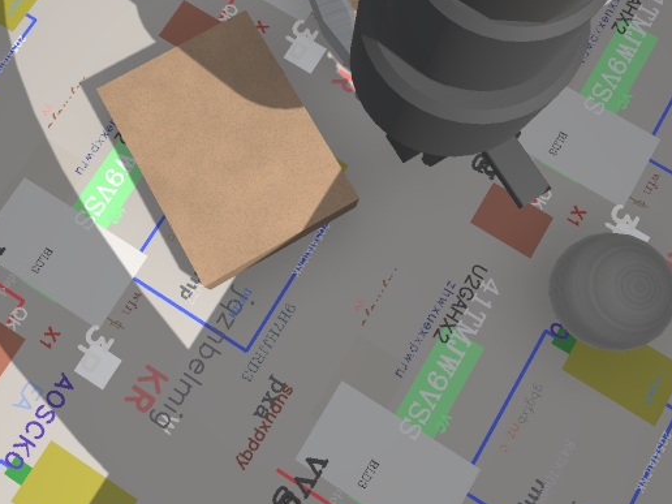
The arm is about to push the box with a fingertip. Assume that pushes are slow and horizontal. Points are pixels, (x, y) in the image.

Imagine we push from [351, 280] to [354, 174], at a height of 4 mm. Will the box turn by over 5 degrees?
Yes.
